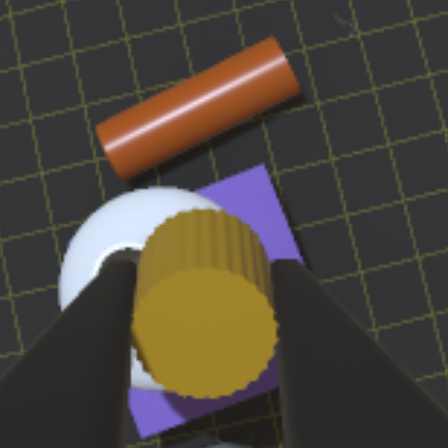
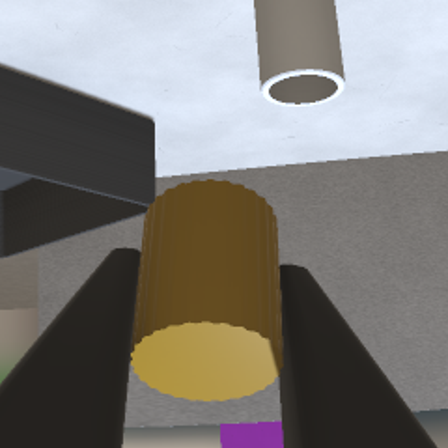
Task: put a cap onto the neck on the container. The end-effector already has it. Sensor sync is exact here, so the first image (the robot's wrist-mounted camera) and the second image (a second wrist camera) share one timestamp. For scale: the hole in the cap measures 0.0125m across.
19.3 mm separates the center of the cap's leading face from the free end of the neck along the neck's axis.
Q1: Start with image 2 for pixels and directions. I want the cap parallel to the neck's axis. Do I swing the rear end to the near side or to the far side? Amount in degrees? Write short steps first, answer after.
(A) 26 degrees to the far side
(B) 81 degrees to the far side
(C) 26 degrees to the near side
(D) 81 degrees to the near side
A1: If it were straight, the cap would be seen about 75° from end-on
It's seen about 49° from end-on
Its rear end leans 75 - 49 = 26° to the near side, so its leading end points to the far side
Final answer: A
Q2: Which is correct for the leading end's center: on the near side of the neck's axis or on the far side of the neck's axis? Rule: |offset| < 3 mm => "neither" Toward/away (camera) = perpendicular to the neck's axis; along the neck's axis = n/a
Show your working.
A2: Leading end at (210, 226), neck at (303, 89)
Gap along the axis ≈ 19.3 mm
Pushed straight on, it lands at (204, 89)
Its miss has a component of 7.1 px to the near side
Scale that way ≈ 3.08 px/mm
Offset = 7.1 / 3.08 = 2.3 mm
Final answer: neither
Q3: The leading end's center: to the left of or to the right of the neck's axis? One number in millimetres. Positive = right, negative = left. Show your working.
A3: Leading end at (210, 226), neck at (303, 89)
Gap along the axis ≈ 19.3 mm
Pushed straight on, it lands at (204, 89)
Its miss has a component of 98.6 px left
Scale that way ≈ 7.32 px/mm
Offset = 98.6 / 7.32 = 13.5 mm
Final answer: -13.5
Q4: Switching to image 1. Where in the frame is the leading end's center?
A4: (203, 268)
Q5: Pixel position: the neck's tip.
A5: (128, 279)
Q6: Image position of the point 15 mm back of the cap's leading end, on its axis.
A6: (204, 315)
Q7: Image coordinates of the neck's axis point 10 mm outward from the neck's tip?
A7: (115, 275)
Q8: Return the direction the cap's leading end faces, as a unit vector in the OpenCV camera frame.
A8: [0.01, -0.22, 0.98]
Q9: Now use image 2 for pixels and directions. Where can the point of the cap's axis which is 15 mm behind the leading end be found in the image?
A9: (207, 323)
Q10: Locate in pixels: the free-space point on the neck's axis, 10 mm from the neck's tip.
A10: (309, 157)
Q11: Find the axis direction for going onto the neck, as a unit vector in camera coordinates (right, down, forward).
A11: [-0.04, -0.97, 0.24]
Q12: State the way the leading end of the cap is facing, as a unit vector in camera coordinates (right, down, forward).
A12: [0.02, -0.76, 0.65]
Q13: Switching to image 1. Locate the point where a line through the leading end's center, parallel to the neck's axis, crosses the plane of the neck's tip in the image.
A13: (219, 276)
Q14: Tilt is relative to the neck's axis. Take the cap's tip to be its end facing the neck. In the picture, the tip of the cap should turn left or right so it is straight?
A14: right
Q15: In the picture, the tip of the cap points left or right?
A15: left
